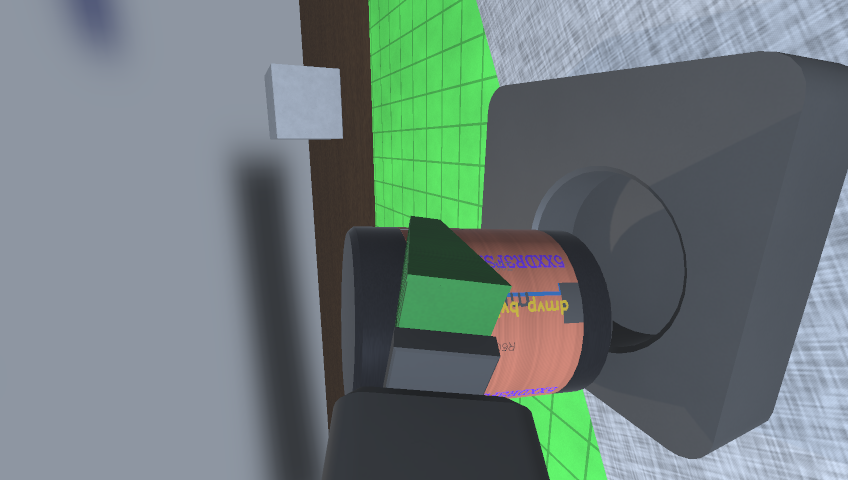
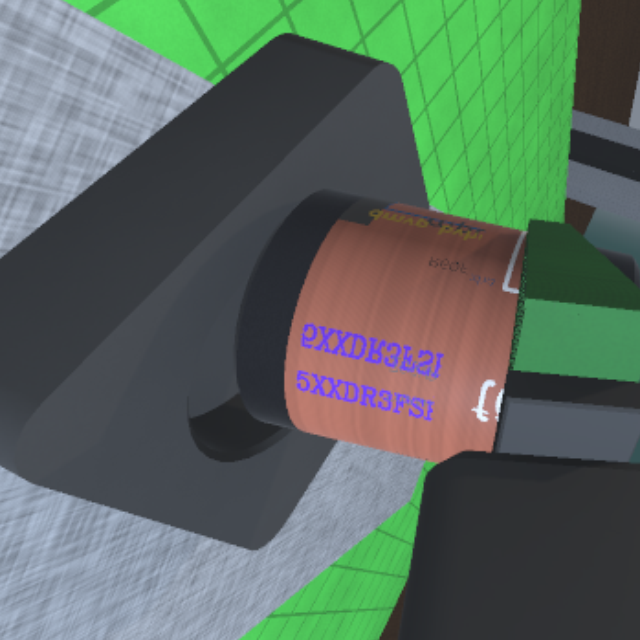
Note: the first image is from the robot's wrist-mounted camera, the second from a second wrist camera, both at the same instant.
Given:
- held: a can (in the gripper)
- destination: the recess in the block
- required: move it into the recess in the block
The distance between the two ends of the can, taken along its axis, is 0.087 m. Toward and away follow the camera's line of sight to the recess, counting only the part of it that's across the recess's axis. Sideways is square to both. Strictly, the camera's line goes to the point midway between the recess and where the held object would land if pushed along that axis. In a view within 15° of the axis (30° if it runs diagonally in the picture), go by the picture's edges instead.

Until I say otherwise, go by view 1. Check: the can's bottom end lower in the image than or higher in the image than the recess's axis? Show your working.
Leading end at [559, 308], recess at [592, 259]
Gap along the axis ≈ 7.8 mm
Pushed straight in, it lands at [573, 304]
Its miss has a component of 40.7 px down in the image
Scale that way ≈ 2.5 px/mm
Offset = 40.7 / 2.5 = 16.3 mm
Answer: Lower

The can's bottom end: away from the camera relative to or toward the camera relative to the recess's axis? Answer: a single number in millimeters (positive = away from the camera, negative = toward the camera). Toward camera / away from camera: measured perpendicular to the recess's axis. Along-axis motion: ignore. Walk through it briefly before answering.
View 1: leading end at [559, 308], recess at [592, 259]
View 2: leading end at [304, 301], recess at [294, 344]
Let g be the gap along the axis, d the offset away from view 1's camera, and s the offset downward in view 1
s ≈ 16.3 mm
In view 1 it looks 16.2 mm out along the axis: 0.68 g + 0.73 d - 0.05 s = 16.2
In view 2 it looks -3.3 mm out along the axis: 0.86 g - 0.13 d - 0.49 s = -3.3
Solving: g = 7.9 mm, d = 16.0 mm
Answer: 16.0

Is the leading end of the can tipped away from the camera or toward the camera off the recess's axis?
Toward

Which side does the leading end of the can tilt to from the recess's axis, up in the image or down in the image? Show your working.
Leading end at [559, 308]
50 mm back along its center line: [444, 312]
If it were straight, that would be at [454, 332]
The difference has a component of 20.8 px up in the image
At about 2.76 px/mm, that's 20.8 / 2.76 = 7.5 mm
Its back end leans asin(7.5 / 50) = 9° that way, so its leading end points down in the image
Answer: Down

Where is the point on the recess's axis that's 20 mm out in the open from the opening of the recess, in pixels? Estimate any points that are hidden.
[553, 266]

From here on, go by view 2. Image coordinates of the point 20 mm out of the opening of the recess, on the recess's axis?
[350, 368]

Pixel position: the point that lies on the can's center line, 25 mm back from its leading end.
[391, 321]

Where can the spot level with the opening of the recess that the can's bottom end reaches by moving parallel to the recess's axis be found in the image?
[280, 291]

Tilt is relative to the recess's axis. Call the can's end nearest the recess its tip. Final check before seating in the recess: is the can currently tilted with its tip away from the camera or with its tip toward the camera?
It is tilted with its tip 7° toward the camera.

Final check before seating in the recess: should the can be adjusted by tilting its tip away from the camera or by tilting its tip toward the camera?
It should be adjusted by tilting its tip 7° away from the camera.
